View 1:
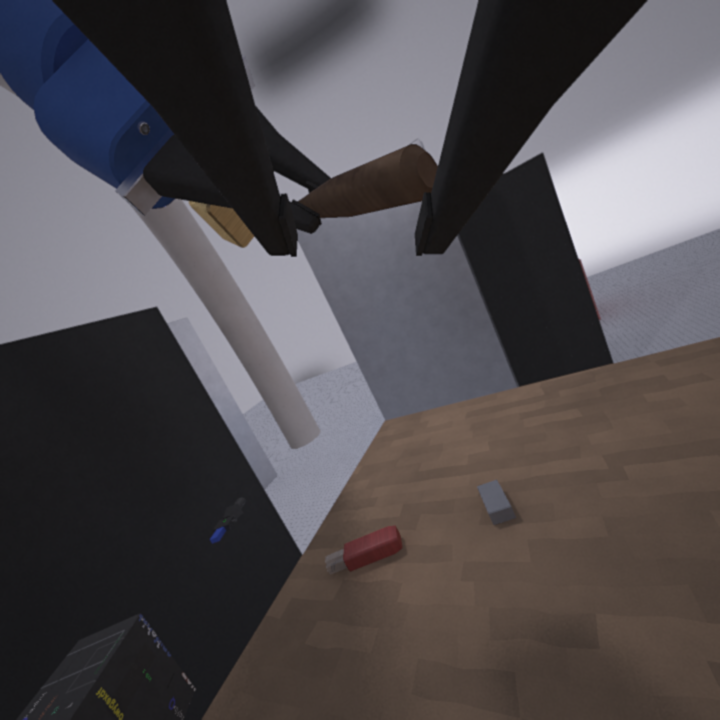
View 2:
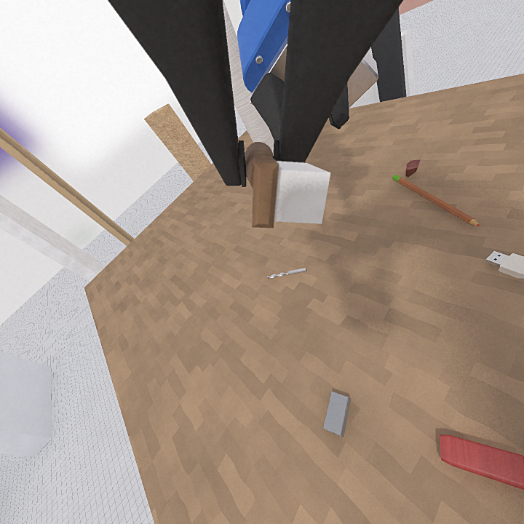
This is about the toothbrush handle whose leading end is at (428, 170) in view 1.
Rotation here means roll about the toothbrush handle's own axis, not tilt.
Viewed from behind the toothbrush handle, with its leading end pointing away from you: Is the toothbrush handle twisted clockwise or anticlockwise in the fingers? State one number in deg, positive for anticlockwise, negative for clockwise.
-4
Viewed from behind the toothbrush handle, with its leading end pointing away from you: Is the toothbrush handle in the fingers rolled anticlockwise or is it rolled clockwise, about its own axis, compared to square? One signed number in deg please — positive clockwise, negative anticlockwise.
4
